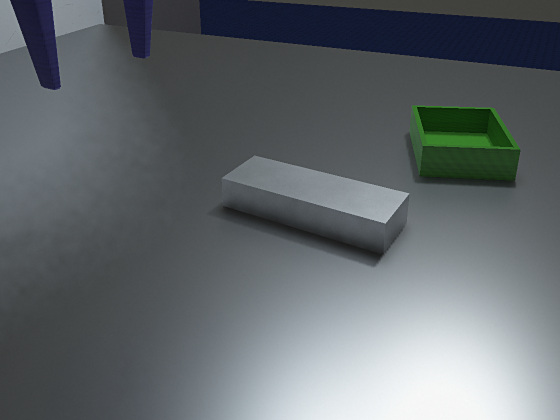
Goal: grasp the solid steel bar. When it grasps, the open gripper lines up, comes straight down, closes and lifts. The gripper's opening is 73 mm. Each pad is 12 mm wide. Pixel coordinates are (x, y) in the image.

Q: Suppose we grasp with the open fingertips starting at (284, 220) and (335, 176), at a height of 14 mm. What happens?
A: It's held firmly, and lifts cleanly.
